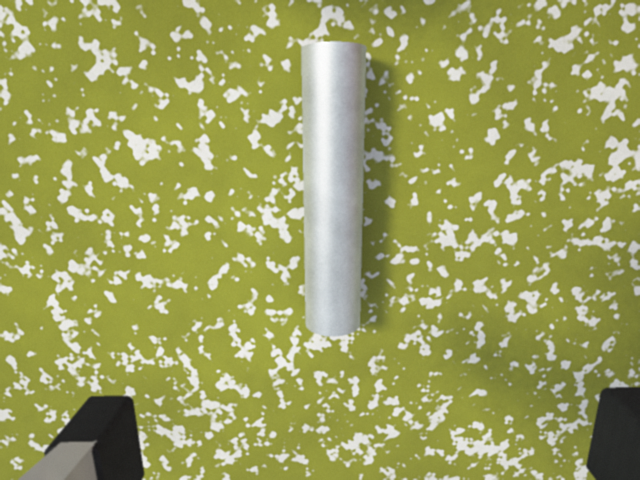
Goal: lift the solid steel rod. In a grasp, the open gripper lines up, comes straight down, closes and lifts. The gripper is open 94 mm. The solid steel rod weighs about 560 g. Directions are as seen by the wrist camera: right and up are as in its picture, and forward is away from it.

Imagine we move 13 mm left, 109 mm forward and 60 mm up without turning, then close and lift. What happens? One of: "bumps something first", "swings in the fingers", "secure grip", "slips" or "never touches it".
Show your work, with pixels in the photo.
Open fingertips: [214, 198] and [413, 195]
Their height above the table: 7 mm
Way in: clear.
The fingers overlap it by 20 mm from their tips.
Width at the pads: 26 mm
Once gripped, the pads press on it head-on.
Weight: about 560 g
Center of mass: [333, 197], 0 mm horizontally from the middle of where it's gripped
The pads can hold that.
Answer: secure grip
